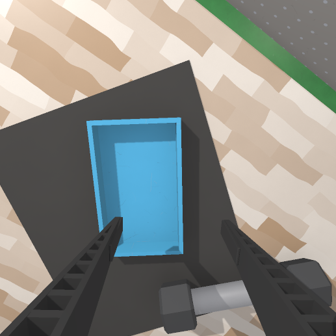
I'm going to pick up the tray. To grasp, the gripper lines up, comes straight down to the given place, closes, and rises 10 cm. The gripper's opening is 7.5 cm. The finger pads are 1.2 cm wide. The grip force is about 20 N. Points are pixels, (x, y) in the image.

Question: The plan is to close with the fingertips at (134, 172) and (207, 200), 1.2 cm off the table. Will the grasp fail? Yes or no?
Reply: No
